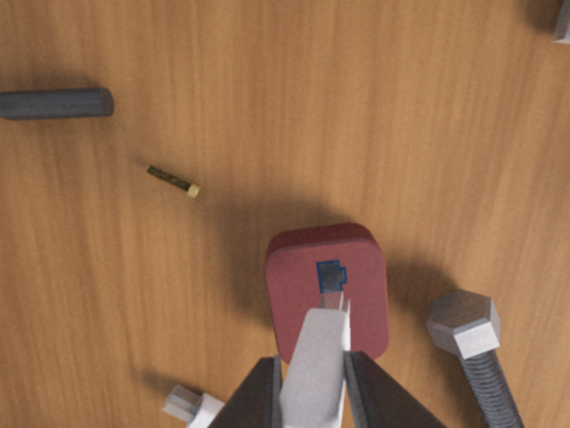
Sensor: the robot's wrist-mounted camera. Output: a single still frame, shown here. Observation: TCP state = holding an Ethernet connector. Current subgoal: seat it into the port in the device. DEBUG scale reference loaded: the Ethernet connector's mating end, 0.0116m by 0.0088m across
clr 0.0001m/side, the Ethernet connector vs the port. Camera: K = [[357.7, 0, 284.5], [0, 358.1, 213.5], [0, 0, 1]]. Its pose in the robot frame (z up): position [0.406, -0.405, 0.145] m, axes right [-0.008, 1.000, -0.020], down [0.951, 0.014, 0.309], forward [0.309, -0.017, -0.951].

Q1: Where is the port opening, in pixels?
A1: [329, 276]
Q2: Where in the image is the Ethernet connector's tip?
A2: [333, 304]
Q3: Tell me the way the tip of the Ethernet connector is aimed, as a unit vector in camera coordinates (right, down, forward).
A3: [0.24, -0.30, 0.92]
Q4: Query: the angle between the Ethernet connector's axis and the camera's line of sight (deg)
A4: 32 degrees
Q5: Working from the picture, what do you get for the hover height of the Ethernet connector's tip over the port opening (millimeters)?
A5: 14 mm
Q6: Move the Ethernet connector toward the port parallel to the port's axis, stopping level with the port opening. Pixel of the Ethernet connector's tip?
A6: [329, 284]
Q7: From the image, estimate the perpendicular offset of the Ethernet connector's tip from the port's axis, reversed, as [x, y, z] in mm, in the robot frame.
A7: [-3.2, -0.3, 0.0]
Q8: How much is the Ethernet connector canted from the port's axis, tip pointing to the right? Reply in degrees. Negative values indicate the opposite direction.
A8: 12
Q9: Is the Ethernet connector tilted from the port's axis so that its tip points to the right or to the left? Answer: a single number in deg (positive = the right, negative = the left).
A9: 12
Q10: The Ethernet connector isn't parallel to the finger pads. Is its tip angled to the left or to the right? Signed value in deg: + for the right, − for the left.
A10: 14
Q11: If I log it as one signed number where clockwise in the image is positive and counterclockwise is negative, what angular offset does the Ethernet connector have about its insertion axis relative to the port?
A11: 4°
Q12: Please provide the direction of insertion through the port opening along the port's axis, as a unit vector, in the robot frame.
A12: [0.00, 0.00, -1.00]
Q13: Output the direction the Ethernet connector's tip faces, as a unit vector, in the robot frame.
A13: [0.00, 0.22, -0.98]
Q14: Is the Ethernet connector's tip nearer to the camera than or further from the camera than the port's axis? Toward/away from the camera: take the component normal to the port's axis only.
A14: further
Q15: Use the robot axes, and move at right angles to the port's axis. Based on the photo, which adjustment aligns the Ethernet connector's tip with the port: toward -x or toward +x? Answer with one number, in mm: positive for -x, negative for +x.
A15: 3
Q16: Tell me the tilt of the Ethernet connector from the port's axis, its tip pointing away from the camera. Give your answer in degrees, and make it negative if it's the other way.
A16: 3
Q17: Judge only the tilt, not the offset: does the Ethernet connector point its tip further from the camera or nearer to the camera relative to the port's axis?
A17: further
